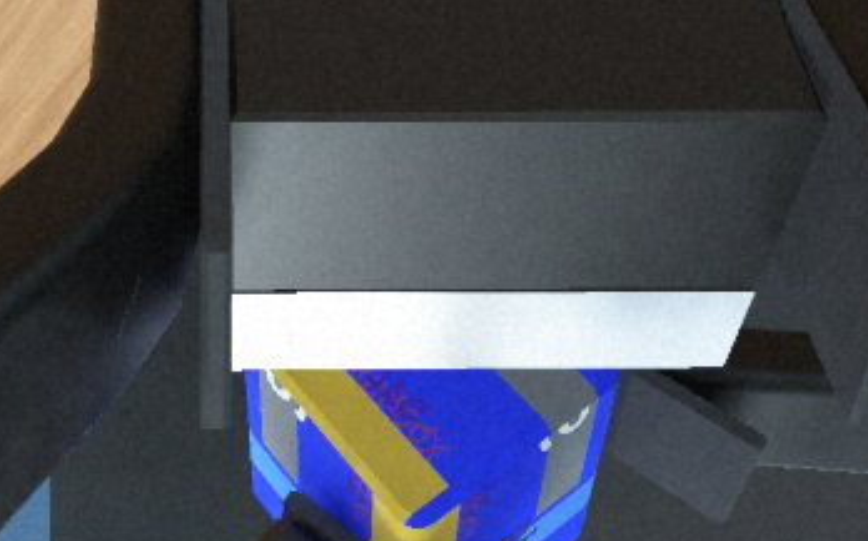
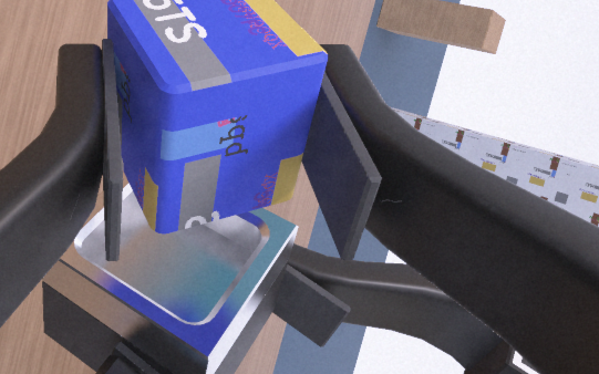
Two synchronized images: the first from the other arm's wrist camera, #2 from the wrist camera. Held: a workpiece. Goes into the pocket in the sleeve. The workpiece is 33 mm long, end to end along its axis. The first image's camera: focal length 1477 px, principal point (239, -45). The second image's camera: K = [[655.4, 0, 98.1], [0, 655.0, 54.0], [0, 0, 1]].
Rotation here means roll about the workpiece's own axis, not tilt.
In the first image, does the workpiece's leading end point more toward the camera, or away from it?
Toward

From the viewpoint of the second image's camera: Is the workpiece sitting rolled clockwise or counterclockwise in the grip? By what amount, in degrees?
16.6° counterclockwise

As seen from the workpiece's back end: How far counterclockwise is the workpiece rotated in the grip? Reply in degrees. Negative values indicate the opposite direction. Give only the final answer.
+16.6
